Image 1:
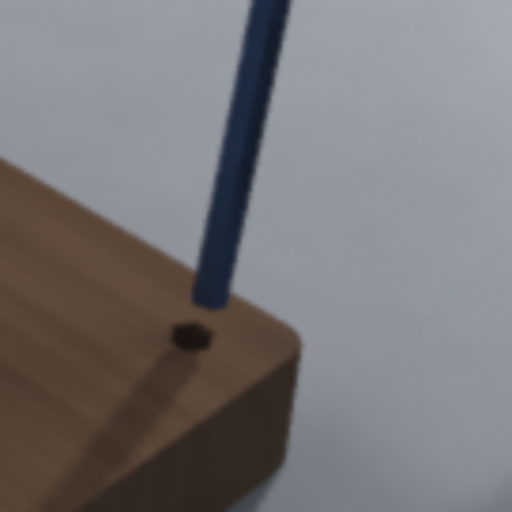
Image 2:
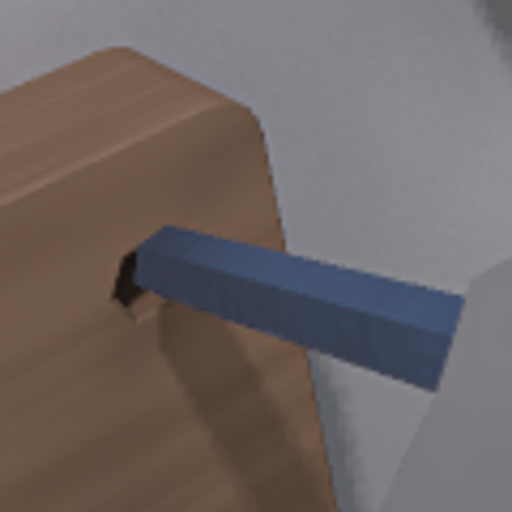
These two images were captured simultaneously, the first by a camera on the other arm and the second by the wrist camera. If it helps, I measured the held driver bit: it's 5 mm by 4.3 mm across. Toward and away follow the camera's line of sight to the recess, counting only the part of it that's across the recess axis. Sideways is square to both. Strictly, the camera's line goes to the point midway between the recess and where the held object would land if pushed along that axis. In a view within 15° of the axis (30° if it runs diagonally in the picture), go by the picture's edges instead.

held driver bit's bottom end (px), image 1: (208, 303)
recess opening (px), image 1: (191, 336)
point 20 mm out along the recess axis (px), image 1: (205, 203)
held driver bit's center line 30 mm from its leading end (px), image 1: (256, 70)
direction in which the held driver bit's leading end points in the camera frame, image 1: [-0.16, 0.91, 0.39]
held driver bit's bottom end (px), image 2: (164, 260)
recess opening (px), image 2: (150, 278)
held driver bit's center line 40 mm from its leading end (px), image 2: (382, 325)
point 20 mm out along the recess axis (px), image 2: (283, 373)
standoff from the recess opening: 3.7 mm
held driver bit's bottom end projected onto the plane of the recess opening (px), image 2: (142, 245)
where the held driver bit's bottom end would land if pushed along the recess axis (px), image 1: (205, 326)

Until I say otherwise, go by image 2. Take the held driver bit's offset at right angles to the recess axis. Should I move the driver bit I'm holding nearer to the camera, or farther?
I should move it farther.

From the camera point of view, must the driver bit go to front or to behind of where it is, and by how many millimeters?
To behind, 2.3 mm

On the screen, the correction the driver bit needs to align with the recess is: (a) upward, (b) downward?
(b) downward

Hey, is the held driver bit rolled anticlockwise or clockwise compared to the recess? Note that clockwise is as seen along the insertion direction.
anticlockwise

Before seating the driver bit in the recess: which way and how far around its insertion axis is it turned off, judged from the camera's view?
counterclockwise 11°

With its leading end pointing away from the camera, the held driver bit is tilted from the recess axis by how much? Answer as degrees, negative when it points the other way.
+16

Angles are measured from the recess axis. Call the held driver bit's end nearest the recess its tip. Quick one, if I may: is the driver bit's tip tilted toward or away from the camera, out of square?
Away

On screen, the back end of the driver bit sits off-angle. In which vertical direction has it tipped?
Up
